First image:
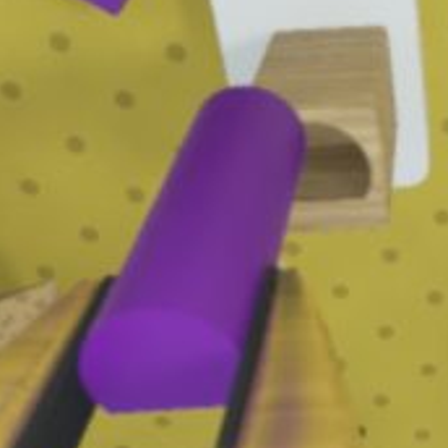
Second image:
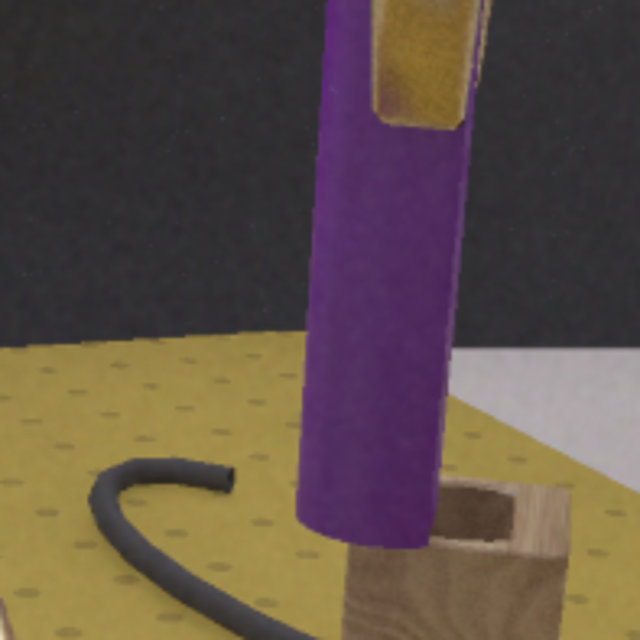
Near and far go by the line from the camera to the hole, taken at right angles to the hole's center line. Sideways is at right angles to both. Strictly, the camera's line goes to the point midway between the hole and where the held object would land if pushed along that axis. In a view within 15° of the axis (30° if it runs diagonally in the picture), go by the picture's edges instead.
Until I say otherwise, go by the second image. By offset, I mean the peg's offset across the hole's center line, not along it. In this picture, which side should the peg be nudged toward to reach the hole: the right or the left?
It should be nudged toward the right.
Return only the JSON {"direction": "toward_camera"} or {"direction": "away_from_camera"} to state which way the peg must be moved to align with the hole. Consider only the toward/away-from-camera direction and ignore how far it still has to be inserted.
{"direction": "away_from_camera"}
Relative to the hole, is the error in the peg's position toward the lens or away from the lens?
Toward the lens
